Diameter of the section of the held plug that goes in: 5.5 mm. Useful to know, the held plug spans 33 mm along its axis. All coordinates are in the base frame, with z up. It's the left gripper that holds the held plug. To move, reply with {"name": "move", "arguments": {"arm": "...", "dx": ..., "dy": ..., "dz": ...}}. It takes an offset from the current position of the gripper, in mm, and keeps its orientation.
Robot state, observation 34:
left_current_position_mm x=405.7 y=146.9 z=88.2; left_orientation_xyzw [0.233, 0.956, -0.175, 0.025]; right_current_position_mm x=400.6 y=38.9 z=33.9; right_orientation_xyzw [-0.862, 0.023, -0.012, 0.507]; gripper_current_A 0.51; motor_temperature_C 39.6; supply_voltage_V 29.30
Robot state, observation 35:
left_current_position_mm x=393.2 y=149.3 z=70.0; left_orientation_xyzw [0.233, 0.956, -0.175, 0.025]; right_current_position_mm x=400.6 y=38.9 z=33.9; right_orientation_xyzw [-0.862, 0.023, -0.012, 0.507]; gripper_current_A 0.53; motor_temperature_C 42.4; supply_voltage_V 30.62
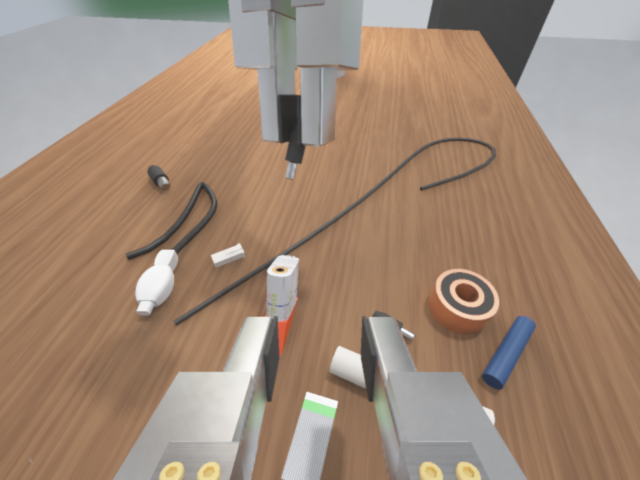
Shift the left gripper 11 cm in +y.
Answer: {"name": "move", "arguments": {"arm": "left", "dx": 0.0, "dy": 110.0, "dz": 0.0}}

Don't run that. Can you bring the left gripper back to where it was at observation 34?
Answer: {"name": "move", "arguments": {"arm": "left", "dx": 12.5, "dy": -2.4, "dz": 18.2}}
